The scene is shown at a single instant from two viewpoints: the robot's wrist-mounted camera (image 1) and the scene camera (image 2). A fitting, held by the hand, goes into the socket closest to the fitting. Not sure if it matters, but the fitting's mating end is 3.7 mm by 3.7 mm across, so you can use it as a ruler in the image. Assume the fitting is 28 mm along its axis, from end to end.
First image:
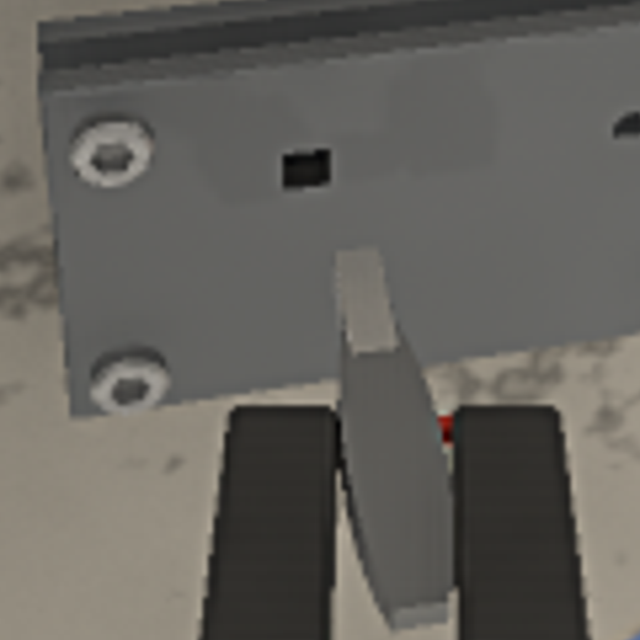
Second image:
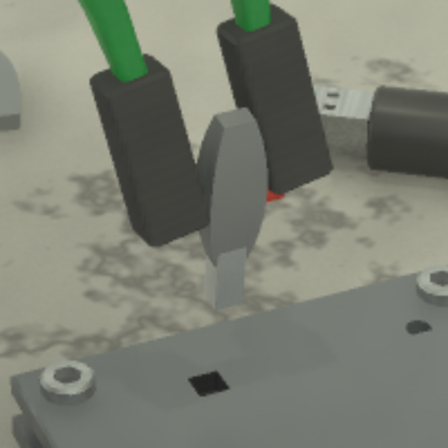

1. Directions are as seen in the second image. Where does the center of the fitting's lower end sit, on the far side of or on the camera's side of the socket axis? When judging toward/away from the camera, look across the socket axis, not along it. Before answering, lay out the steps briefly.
The second image: tip at (223, 297), socket at (208, 383)
The first image: tip at (355, 263), socket at (306, 169)
Let g be the gap along the axis, d the offset away from the second image's camera, and s the offset to the right in the second image
s ≈ 1.6 mm
In the second image it looks 10.3 mm out along the axis: 0.79 g + 0.61 d = 10.3
In the first image it looks 7.8 mm out along the axis: 0.7 g - 0.6 d + 0.38 s = 7.8
Solving: g = 11.7 mm, d = 1.7 mm
=> Far side
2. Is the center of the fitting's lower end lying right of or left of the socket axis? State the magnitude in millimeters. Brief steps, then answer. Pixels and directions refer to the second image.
Tip at (223, 297), socket at (208, 383)
Gap along the axis ≈ 11.7 mm
Pushed straight in, it lands at (222, 375)
Its miss has a component of 13.3 px right
Scale that way ≈ 8.12 px/mm
Offset = 13.3 / 8.12 = 1.6 mm
=> Right, 1.6 mm
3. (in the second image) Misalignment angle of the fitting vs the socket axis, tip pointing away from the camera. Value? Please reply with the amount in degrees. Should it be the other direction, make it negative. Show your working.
If it were straight, the fitting would be seen about 55° from end-on
It's seen about 48° from end-on
Its tail end leans 55 - 48 = 7° towards the camera, so its tip points away from the camera
=> 7
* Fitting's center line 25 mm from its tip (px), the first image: (413, 576)
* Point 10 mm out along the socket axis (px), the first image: (324, 258)
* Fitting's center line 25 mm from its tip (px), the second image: (234, 135)
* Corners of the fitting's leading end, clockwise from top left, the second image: (203, 291), (230, 284), (243, 303), (215, 311)
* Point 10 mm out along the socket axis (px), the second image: (209, 317)
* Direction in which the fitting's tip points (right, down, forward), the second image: [-0.05, 0.80, 0.60]
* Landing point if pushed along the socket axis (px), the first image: (331, 158)
